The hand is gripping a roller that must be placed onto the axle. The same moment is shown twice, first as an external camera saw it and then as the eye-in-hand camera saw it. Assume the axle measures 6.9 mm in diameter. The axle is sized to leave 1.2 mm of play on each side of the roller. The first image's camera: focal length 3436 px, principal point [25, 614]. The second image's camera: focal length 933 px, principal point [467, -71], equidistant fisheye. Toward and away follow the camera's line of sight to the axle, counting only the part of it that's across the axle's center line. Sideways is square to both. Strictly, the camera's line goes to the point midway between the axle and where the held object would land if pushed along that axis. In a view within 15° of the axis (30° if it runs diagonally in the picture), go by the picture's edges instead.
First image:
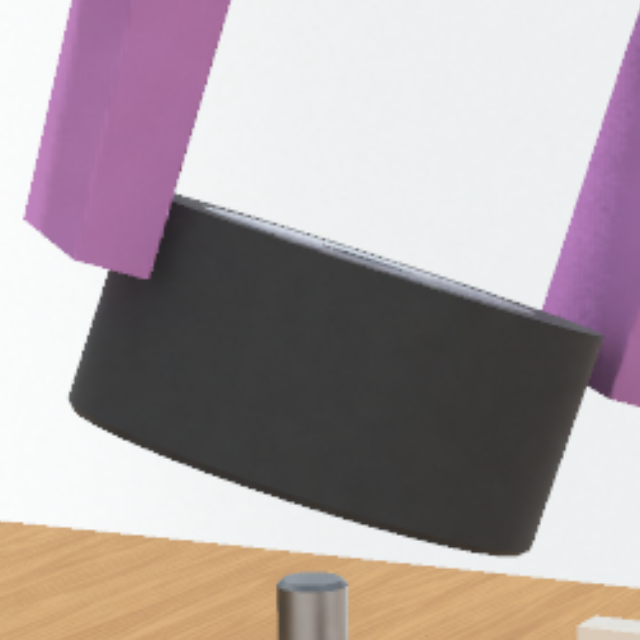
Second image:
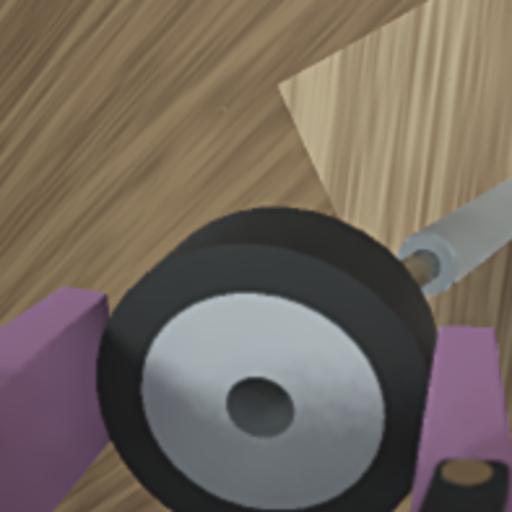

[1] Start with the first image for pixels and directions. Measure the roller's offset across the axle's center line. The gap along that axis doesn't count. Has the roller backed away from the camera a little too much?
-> No
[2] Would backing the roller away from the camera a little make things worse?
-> No
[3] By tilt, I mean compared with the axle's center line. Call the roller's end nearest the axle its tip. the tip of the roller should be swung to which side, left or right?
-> right
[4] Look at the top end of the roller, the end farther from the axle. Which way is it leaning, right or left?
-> Right
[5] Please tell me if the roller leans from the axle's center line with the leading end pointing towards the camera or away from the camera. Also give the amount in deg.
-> 5 degrees towards
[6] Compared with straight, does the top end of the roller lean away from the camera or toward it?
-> away
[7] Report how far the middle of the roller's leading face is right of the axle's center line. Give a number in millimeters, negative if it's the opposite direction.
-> -1.4
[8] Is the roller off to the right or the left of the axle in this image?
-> The left
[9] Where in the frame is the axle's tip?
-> [312, 578]
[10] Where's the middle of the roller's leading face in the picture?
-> [296, 479]
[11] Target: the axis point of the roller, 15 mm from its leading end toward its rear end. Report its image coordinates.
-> [346, 328]
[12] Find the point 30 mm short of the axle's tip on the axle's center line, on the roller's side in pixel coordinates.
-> [309, 268]
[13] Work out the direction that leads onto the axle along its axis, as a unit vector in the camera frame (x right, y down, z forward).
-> [0.03, 0.97, 0.23]
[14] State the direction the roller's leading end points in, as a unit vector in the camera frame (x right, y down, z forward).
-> [-0.30, 0.94, 0.16]
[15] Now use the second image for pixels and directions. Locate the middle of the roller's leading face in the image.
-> [288, 348]
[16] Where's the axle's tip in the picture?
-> [328, 328]
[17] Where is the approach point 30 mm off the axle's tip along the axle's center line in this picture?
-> [226, 391]
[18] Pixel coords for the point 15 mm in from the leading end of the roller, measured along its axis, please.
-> [269, 387]
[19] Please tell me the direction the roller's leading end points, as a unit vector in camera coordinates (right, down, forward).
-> [-0.01, 0.06, 1.00]
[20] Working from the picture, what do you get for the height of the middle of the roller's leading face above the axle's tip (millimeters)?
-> 10.0
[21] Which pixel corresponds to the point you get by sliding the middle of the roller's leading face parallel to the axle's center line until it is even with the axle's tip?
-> [319, 329]
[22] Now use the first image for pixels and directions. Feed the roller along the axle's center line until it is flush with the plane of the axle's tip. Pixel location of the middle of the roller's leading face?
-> [297, 581]
